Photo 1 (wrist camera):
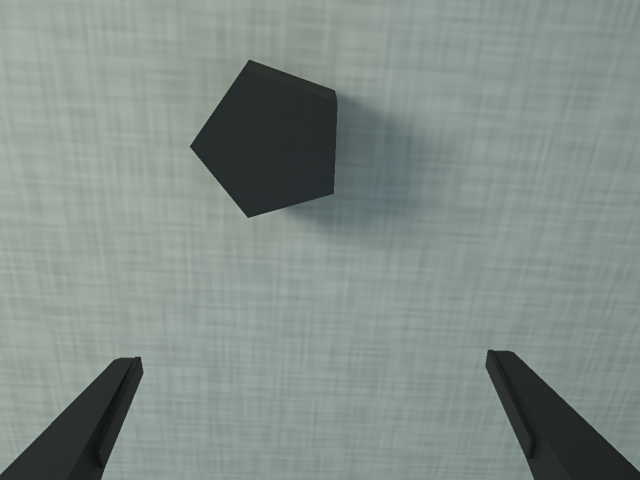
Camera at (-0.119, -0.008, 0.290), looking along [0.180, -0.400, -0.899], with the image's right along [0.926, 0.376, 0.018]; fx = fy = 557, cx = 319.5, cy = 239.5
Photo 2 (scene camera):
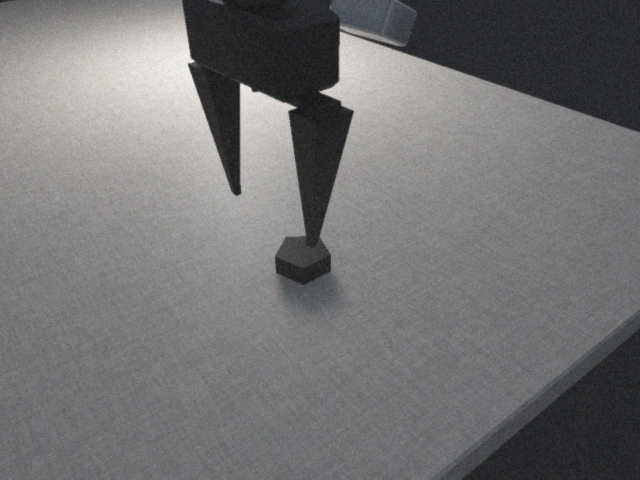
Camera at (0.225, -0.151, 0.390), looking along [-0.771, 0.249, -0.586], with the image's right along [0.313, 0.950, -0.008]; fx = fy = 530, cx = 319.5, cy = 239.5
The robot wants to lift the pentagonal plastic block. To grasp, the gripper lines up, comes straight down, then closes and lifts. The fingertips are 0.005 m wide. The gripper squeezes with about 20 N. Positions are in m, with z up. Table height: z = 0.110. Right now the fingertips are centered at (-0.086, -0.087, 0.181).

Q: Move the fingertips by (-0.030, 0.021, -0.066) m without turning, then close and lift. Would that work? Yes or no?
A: Yes

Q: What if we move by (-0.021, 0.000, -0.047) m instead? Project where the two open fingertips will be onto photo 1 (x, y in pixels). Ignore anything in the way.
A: (115, 247) and (383, 243)
